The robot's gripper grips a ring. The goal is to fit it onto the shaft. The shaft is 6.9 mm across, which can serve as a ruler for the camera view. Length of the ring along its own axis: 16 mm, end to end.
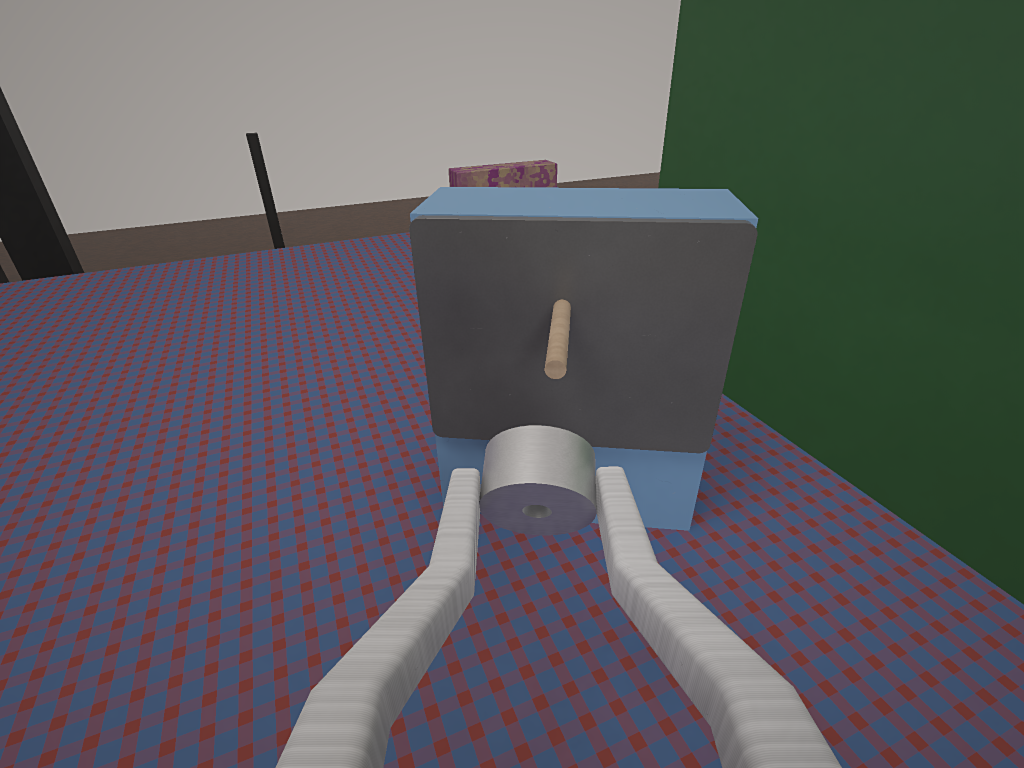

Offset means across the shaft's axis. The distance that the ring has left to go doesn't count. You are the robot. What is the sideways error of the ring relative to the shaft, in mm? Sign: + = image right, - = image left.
-1.6 mm
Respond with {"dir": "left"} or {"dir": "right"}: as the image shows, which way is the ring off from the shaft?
{"dir": "left"}
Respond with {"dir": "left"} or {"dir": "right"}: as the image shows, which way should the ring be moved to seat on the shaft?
{"dir": "right"}
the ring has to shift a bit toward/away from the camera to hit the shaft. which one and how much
toward, 7.3 mm
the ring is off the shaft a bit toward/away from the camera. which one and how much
away, 7.3 mm
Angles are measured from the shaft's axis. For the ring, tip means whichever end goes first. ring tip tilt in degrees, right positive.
-3
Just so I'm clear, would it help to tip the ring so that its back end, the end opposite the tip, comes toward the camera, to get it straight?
Yes
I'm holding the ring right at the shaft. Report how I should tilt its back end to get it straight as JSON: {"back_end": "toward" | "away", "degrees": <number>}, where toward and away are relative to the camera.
{"back_end": "toward", "degrees": 20}
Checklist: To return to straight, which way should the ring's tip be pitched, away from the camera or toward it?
The tip should be pitched 20° away from the camera.
